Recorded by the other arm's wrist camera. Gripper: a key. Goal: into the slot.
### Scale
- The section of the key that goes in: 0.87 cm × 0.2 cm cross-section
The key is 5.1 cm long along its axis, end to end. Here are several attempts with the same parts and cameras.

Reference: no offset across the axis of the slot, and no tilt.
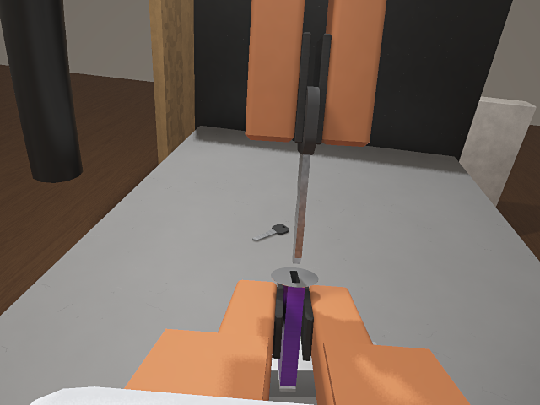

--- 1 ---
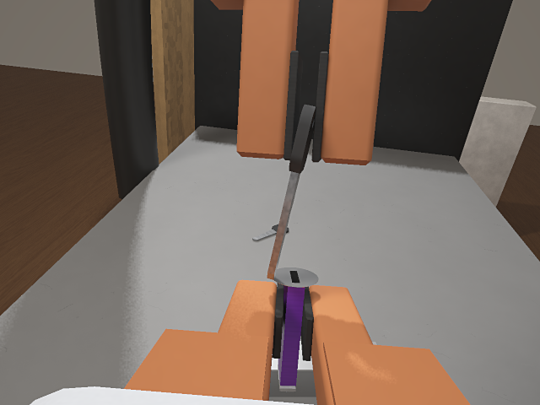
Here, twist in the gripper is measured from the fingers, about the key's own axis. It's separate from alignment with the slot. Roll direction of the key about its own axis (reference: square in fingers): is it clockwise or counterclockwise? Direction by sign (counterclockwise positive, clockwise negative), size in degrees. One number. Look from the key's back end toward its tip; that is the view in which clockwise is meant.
0

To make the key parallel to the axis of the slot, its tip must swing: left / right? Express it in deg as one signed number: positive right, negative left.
9

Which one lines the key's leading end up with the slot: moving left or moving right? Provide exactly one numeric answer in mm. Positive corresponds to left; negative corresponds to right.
-7

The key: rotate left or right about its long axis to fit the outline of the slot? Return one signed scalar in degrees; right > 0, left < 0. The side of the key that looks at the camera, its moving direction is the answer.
12

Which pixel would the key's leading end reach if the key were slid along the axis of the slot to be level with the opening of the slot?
(271, 278)

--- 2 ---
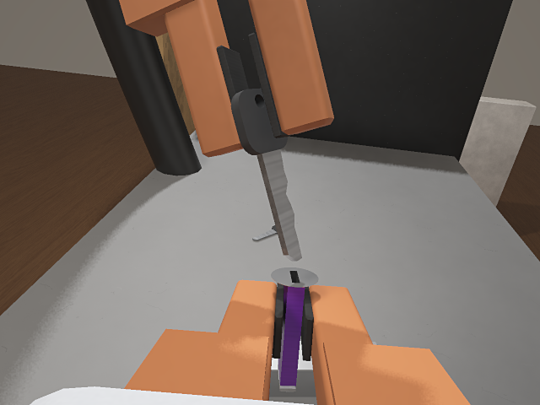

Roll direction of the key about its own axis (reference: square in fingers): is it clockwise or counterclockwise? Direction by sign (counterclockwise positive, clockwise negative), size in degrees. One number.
-22

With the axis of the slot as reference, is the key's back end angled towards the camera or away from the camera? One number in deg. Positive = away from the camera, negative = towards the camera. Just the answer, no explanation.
4

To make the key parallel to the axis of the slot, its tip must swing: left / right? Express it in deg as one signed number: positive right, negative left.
-19

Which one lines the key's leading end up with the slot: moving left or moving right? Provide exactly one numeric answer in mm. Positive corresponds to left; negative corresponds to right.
0

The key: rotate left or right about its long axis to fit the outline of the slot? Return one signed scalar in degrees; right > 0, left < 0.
42

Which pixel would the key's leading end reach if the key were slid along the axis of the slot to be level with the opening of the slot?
(295, 278)

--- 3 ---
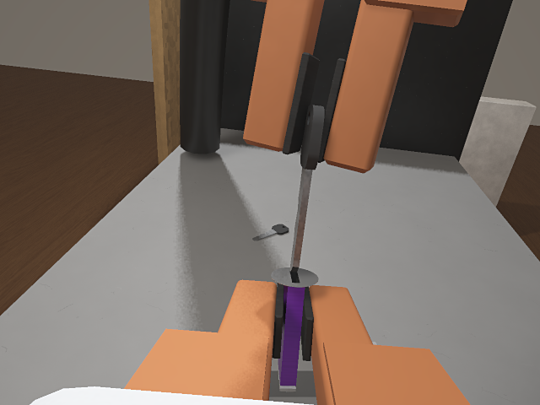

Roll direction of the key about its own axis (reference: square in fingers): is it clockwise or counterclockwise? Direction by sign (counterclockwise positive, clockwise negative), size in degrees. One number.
22

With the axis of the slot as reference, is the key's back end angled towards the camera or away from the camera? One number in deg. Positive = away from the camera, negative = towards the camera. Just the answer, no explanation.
0

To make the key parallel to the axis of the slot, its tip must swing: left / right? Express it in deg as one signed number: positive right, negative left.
3

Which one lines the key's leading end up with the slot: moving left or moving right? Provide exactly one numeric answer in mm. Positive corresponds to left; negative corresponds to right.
-1

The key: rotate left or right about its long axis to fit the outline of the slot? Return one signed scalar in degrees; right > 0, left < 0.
0

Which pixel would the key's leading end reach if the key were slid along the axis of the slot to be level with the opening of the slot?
(293, 271)

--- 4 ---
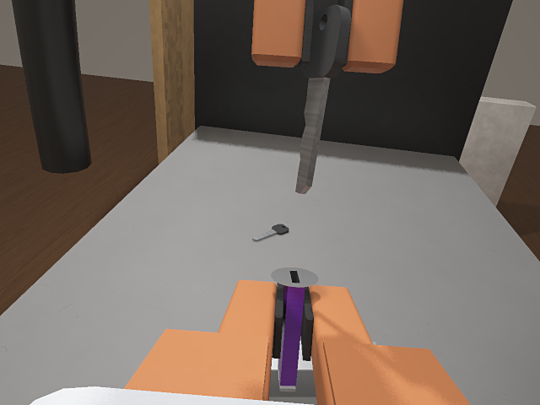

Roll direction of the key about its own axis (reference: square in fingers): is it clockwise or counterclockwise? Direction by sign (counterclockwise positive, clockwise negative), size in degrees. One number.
22

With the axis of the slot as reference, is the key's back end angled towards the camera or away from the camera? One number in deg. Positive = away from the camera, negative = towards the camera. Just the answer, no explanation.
1

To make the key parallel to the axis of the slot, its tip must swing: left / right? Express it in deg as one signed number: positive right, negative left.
5

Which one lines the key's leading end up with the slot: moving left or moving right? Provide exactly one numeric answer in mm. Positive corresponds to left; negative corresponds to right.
0

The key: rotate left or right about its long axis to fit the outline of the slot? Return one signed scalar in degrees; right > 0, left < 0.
-21

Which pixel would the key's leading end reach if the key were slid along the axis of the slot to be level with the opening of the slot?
(293, 273)

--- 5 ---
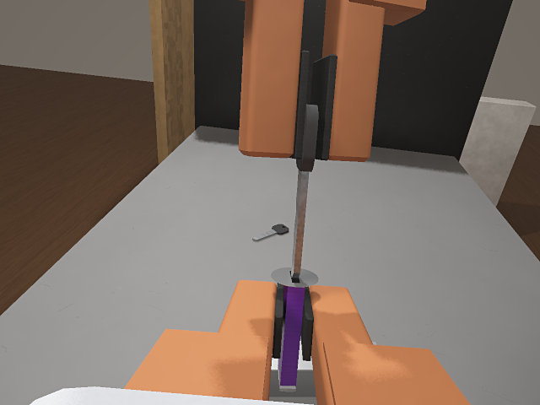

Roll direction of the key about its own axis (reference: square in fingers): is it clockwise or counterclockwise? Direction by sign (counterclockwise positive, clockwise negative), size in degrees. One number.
-14

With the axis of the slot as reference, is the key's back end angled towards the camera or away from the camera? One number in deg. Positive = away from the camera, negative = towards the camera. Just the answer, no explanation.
0

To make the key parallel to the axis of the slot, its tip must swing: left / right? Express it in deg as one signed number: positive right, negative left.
0

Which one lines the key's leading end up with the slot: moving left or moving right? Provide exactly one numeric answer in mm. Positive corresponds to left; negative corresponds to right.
0

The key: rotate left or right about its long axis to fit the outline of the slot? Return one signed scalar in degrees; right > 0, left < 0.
0

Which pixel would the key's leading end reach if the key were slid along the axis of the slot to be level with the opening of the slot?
(294, 276)
